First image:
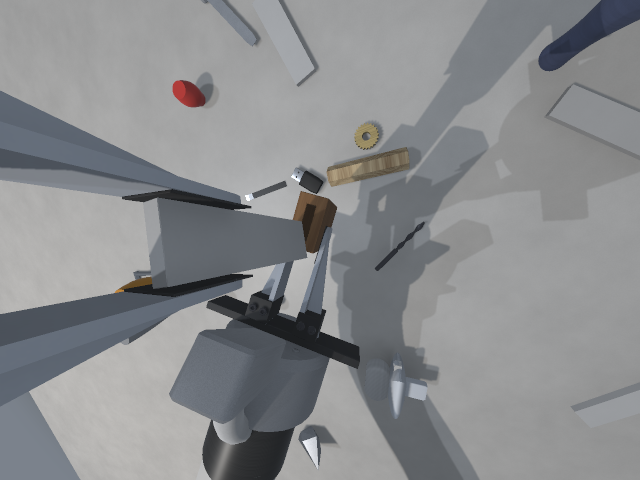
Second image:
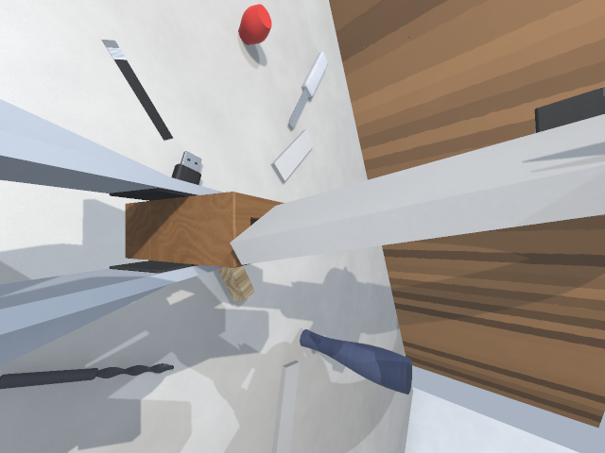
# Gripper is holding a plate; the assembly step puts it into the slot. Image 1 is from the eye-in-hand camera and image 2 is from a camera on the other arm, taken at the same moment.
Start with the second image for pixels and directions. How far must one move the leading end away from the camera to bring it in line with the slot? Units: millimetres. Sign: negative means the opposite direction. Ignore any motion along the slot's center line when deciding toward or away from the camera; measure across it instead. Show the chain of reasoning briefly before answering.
The second image: leading end at x=260, y=230, slot at x=274, y=229
The first image: leading end at x=300, y=240, slot at x=306, y=222
Let g be the gap along the axis, d the offset away from the second image's camera, and s the offset downward in the second image
s ≈ 0.4 mm
In the second image it looks -3.6 mm out along the axis: 0.84 g + 0.54 d = -3.6
In the first image it looks 12.0 mm across the axis (down is positive): -0.99 d + 0.11 s = 12.0
Solving: g = 3.5 mm, d = -12.1 mm
Answer: +12.1
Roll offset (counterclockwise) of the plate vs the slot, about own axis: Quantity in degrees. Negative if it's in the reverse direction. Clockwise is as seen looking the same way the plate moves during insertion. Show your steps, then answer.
Across its leading end, its midline runs from x=256, y=221 to x=265, y=240
Matched to the slot, that would run from x=259, y=220 to x=262, y=241
So it's rolled about 27° counterclockwise
Answer: +27
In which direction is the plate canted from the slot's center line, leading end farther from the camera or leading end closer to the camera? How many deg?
1° farther
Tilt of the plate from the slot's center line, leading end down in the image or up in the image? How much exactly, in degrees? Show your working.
Leading end at x=260, y=230
50 mm back along its center line: x=501, y=177
If it were straight, that would be at x=504, y=229
The difference has a component of 51.4 px up in the image
At about 5.97 px/mm, that's 51.4 / 5.97 = 8.6 mm
Its back end leans asin(8.6 / 50) = 10° that way, so its leading end points down in the image
Answer: 10° down
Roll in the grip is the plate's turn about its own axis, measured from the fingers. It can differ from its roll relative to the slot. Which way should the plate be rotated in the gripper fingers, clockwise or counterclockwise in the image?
Clockwise
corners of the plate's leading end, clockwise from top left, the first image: x=293, y=223, x=301, y=221, x=307, y=257, x=299, y=259
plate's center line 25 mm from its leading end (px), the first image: x=279, y=240
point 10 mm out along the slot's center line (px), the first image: x=302, y=221
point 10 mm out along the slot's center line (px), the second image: x=301, y=229
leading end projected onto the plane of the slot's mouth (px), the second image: x=250, y=230
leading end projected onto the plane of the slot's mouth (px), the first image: x=301, y=240
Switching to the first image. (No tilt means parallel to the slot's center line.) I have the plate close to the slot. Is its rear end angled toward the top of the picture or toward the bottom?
Top
